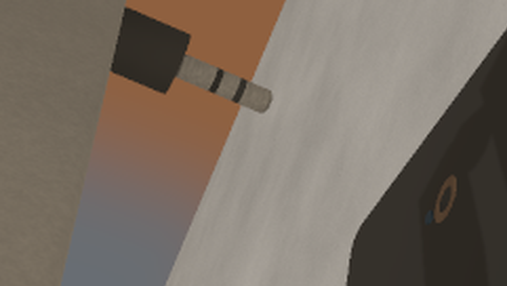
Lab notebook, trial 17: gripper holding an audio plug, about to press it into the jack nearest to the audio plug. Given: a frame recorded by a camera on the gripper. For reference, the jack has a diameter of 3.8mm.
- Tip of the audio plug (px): [269, 103]
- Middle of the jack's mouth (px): [445, 199]
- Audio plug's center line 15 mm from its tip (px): [170, 61]
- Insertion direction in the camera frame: [0.92, 0.36, 0.15]
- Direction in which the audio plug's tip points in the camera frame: [0.90, 0.40, 0.17]
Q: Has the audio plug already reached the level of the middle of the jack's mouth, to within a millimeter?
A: No
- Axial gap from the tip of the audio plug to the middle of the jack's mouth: 2.6 cm
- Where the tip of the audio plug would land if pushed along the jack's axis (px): [436, 166]
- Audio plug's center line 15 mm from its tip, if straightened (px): [168, 65]
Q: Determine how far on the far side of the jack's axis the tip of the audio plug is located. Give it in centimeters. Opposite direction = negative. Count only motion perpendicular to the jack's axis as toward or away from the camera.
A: 0.9
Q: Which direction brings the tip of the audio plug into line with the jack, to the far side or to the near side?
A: Near side
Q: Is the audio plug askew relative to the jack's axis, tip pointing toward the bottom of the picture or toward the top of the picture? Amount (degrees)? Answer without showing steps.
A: 2.4° down
